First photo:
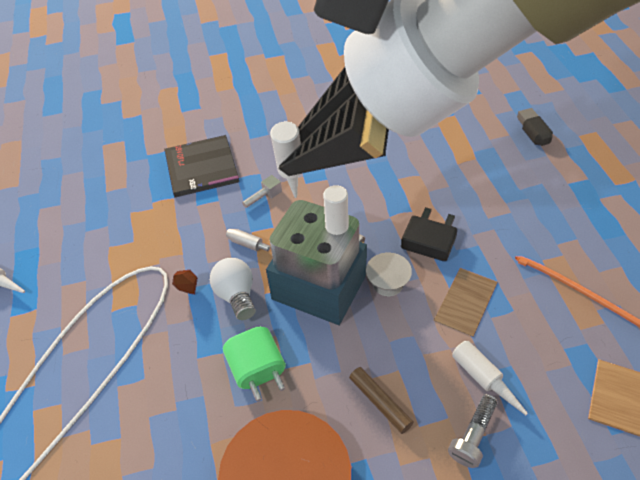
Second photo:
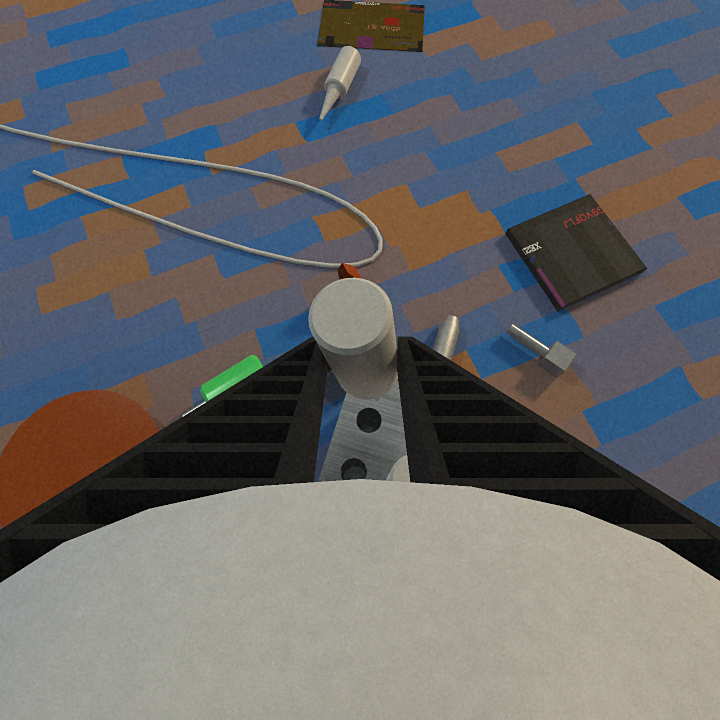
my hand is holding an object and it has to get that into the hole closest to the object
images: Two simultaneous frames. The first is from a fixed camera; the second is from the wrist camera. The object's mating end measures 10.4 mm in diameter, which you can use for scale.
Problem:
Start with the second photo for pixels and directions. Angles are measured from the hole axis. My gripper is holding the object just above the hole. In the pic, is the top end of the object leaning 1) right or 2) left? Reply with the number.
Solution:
2
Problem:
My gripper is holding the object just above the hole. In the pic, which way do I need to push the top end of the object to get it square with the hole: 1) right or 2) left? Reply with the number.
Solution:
1
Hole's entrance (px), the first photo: [297, 238]
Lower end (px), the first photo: [295, 196]
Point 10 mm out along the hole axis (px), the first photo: [296, 230]
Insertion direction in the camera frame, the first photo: [0.05, 0.63, 0.78]
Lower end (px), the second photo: [376, 397]
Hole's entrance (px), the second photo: [368, 420]
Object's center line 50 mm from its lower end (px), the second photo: [359, 344]
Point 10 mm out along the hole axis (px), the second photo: [369, 415]
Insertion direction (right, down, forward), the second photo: [0.00, 0.34, 0.94]
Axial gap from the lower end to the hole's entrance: 45 mm
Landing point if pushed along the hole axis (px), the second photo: [373, 423]
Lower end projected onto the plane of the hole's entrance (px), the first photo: [300, 236]
